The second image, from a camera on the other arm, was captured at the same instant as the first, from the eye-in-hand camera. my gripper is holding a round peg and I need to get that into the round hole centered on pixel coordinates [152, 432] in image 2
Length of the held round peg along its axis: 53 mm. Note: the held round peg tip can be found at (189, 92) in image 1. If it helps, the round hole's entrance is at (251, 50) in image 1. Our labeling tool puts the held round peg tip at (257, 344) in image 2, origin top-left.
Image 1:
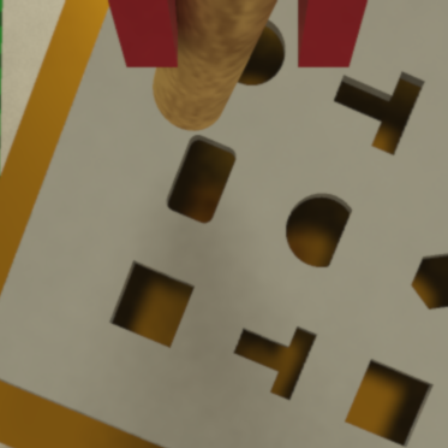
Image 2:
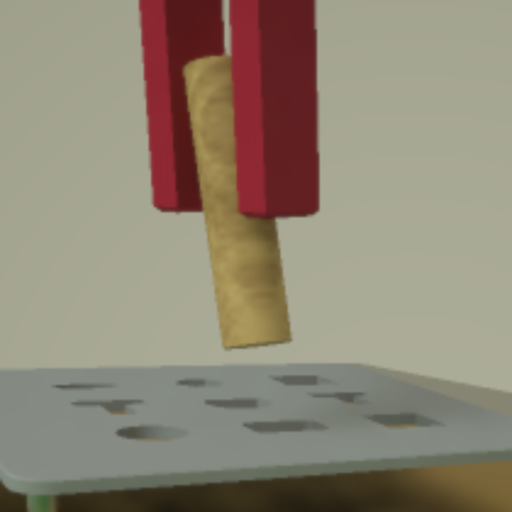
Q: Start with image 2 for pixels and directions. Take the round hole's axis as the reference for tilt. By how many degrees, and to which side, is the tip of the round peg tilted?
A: 8.3° to the right

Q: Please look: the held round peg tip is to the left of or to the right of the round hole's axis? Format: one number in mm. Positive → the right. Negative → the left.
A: 20

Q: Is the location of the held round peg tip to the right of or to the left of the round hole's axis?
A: right

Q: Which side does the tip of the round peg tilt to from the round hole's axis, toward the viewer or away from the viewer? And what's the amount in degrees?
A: 10.9° toward

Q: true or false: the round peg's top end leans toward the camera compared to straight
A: false
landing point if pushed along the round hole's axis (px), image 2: (256, 432)
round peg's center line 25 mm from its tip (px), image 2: (239, 215)
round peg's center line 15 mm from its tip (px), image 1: (205, 49)
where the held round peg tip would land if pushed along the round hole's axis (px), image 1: (195, 133)

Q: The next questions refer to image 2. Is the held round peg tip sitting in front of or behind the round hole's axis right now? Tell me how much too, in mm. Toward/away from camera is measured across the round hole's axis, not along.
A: 2 mm behind

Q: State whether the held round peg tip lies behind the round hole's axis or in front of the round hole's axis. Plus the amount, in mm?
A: 2 mm behind
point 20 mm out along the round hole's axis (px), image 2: (151, 329)
